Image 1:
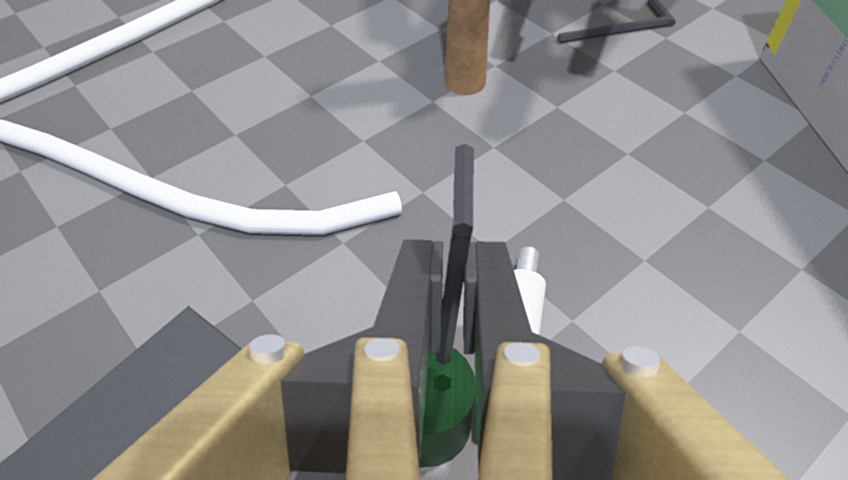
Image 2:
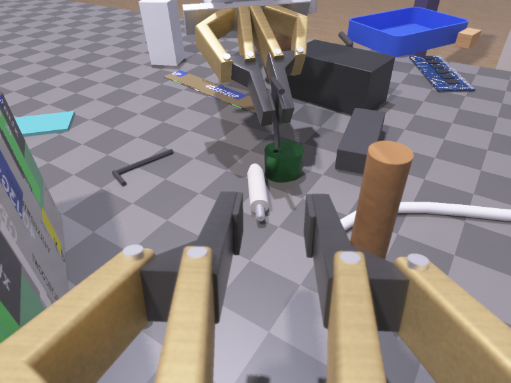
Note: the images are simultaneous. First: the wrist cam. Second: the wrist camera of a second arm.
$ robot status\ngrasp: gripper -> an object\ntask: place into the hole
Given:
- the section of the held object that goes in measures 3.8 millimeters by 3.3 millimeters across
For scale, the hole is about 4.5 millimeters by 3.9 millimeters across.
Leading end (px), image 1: (443, 357)
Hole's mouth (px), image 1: (442, 382)
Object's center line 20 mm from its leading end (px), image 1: (450, 308)
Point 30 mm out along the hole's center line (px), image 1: (444, 309)
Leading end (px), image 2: (277, 147)
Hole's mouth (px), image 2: (275, 151)
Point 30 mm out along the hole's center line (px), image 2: (276, 111)
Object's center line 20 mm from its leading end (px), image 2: (275, 120)
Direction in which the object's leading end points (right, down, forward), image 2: [0.08, 0.77, 0.63]
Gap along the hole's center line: 5.1 mm
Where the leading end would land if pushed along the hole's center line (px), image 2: (277, 153)
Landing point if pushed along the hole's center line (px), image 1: (442, 369)

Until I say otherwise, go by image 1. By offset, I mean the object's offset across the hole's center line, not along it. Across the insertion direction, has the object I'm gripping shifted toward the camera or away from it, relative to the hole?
It has shifted away from the camera.

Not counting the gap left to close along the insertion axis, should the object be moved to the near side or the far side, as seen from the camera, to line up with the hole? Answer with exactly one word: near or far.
near

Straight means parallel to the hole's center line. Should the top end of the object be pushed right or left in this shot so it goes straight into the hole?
Left.

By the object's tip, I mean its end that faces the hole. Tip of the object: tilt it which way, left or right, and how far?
3° to the right

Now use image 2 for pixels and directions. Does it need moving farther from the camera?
Yes.
